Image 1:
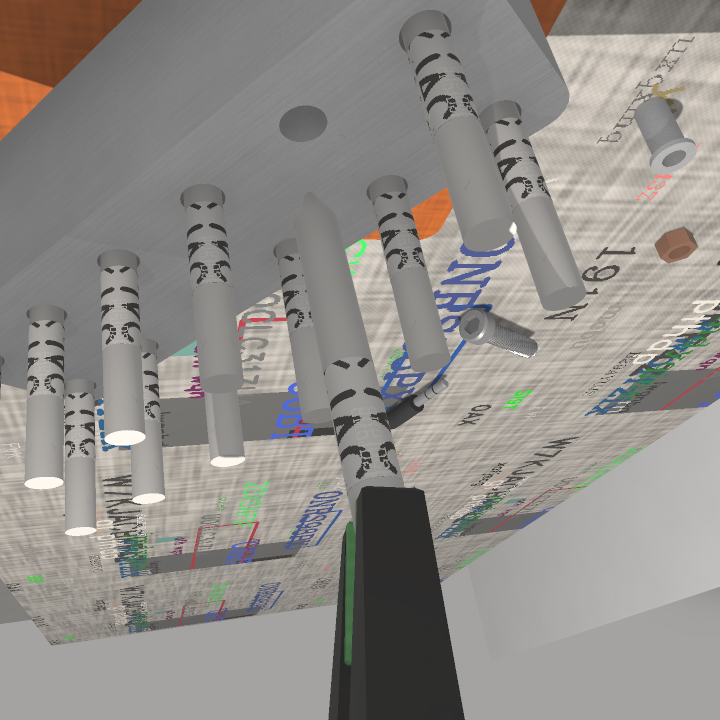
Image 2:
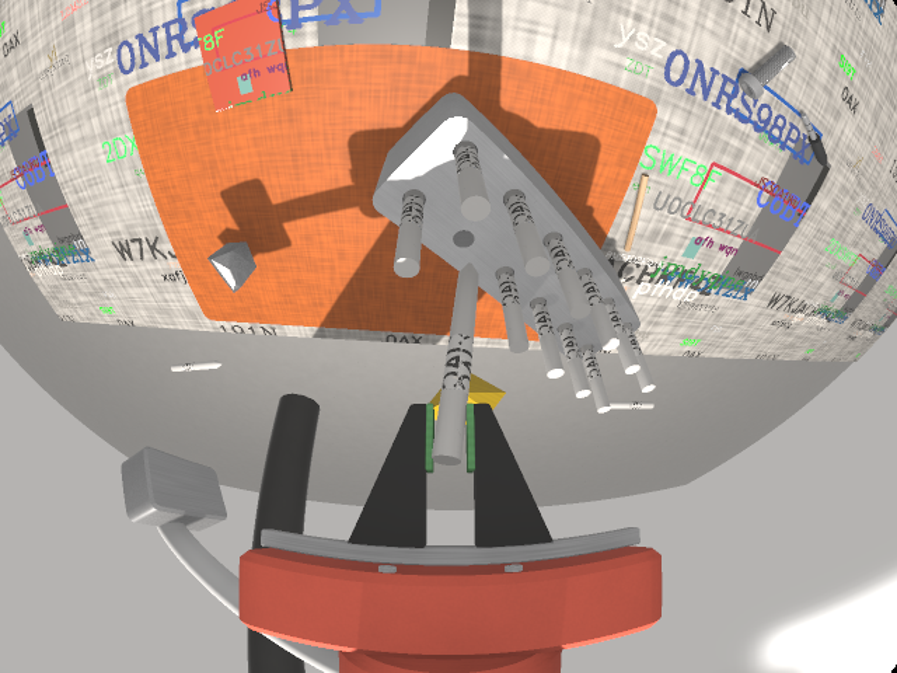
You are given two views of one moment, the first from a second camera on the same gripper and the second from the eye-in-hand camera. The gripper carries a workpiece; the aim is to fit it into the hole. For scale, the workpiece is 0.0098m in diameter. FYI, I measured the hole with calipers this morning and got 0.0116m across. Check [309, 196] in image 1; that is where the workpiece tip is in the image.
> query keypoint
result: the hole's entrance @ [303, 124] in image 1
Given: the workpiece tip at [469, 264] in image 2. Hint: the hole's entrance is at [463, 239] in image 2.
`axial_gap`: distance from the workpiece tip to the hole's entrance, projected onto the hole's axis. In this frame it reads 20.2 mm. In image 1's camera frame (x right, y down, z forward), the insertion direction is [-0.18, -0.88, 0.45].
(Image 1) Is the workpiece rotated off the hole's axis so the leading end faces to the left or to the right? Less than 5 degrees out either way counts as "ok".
ok

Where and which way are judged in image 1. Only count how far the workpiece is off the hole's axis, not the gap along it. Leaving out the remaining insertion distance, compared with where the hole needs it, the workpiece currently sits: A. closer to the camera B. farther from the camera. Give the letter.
B

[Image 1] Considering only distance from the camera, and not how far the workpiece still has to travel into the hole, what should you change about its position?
Move it closer to the camera

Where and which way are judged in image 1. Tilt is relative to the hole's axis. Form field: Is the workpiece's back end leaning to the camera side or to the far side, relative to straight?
The back end leans 8° to the camera side.

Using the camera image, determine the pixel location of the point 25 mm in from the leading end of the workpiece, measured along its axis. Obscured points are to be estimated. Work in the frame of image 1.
[327, 277]

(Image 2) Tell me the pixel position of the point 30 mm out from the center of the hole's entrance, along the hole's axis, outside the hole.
[467, 275]

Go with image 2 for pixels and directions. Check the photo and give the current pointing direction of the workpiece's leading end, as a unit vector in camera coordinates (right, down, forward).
[0.13, -0.77, 0.63]

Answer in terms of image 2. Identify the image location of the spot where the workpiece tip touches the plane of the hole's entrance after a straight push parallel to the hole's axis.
[467, 241]

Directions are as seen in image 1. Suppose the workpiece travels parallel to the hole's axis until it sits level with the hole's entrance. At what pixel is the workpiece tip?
[297, 130]

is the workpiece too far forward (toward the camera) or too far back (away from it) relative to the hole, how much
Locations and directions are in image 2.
too far back, 2 mm

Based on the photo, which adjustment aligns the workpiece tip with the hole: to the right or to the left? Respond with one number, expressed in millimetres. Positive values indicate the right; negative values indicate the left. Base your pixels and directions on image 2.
-2

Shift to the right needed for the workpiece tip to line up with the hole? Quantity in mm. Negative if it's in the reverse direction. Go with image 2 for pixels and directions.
-2
